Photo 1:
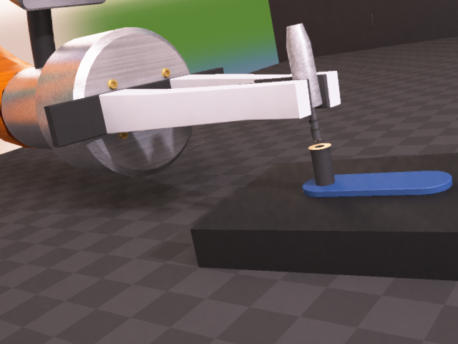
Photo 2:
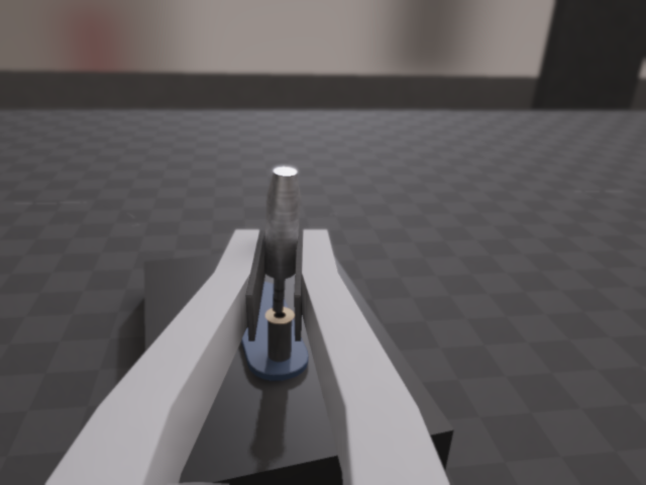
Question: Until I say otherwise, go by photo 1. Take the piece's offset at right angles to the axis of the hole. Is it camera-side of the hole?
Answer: No.

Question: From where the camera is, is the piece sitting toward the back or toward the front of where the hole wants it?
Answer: back

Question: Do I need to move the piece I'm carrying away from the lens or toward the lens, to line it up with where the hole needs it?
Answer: I need to move it toward the lens.

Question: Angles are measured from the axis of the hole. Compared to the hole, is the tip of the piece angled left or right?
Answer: Right.

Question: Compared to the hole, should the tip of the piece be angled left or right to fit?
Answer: Left.
